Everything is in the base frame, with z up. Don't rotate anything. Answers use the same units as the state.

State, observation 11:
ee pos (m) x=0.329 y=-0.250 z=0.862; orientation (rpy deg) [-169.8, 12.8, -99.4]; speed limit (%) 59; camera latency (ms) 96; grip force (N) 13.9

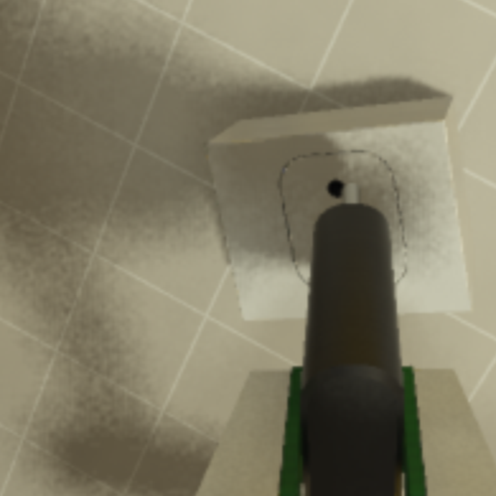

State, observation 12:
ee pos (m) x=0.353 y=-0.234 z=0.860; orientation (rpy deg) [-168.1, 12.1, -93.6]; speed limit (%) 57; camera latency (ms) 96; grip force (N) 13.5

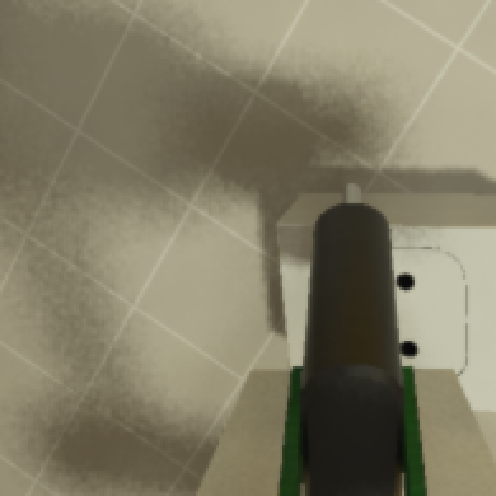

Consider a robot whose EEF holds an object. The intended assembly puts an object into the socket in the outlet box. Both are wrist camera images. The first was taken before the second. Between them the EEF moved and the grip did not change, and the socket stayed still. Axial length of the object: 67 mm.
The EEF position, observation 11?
x=0.329 y=-0.250 z=0.862

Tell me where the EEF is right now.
x=0.353 y=-0.234 z=0.860
